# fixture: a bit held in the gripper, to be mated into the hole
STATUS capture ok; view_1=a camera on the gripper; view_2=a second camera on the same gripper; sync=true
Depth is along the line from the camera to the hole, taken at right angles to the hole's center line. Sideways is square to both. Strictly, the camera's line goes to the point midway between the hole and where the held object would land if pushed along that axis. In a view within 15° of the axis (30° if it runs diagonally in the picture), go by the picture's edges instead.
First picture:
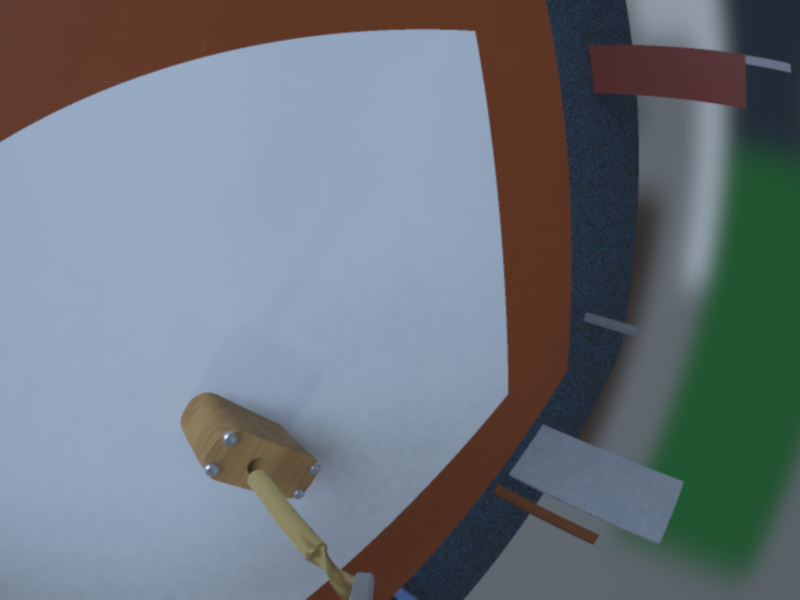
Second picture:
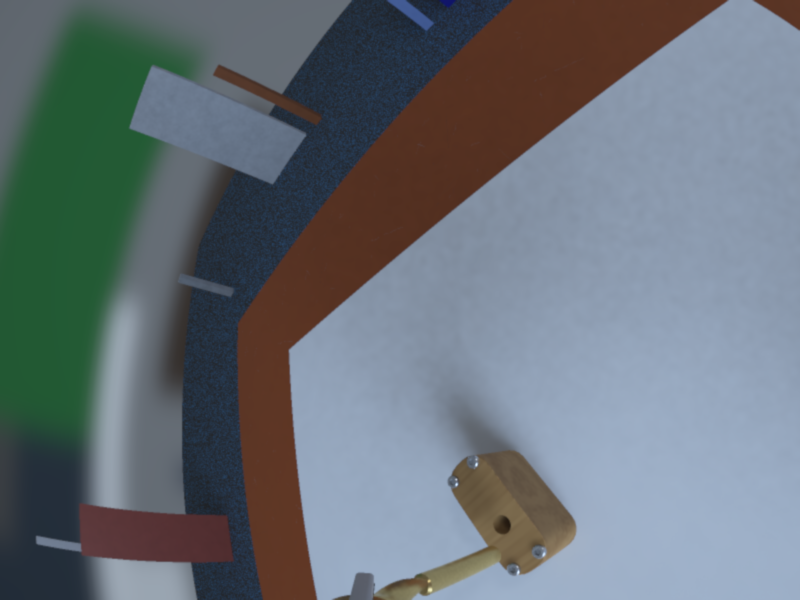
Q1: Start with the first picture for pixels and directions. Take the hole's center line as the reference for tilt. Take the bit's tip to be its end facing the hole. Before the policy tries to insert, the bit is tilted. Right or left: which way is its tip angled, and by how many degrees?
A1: Right, 2 degrees
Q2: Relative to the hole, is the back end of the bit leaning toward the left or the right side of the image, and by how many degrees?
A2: Toward the left side, 2 degrees
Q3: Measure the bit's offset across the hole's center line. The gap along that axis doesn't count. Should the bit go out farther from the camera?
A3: Yes
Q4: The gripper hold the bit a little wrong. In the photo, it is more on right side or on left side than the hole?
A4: Left side
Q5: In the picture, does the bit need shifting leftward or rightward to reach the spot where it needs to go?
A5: It needs shifting rightward.
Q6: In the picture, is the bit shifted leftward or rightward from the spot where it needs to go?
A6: It's shifted leftward.
